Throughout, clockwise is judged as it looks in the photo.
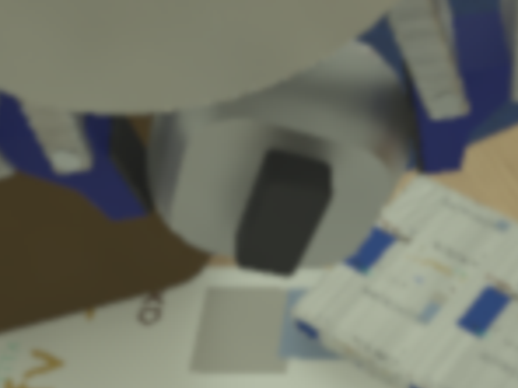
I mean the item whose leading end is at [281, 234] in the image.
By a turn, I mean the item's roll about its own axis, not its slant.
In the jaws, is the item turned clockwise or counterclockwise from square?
clockwise
